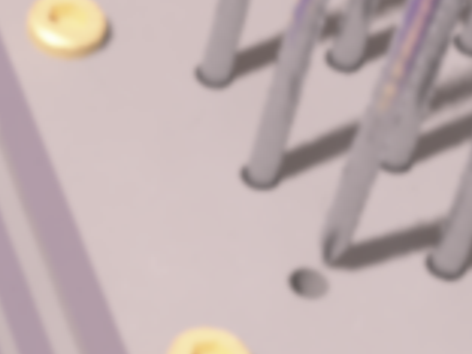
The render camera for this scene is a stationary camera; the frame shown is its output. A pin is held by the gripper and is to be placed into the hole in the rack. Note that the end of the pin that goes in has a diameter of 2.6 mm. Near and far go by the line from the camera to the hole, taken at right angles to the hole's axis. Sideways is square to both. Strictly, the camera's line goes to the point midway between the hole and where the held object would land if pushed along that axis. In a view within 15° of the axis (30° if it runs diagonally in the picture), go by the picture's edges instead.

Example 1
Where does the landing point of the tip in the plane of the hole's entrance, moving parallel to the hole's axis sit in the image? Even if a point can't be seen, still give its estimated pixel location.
(323, 266)

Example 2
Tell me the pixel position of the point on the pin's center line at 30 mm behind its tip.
(416, 27)

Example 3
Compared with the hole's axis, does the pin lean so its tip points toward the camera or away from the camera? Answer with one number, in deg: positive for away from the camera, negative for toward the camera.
5

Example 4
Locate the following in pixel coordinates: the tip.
(324, 265)

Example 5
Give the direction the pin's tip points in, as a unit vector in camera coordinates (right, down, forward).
[-0.03, 0.60, 0.80]

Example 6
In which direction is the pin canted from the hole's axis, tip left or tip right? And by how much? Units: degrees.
left, 2 degrees

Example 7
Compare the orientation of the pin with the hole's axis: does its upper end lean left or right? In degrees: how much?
right, 2 degrees

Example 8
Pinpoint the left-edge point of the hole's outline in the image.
(288, 277)

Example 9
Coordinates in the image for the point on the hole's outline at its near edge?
(304, 297)

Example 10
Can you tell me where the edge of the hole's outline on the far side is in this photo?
(313, 269)

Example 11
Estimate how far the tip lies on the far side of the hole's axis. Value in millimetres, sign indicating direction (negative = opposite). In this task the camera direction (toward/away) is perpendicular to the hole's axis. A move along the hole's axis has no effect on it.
2

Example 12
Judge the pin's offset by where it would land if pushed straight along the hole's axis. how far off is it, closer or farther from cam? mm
farther, 2 mm

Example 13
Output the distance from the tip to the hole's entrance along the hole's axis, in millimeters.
0 mm

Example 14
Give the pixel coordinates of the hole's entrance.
(308, 283)
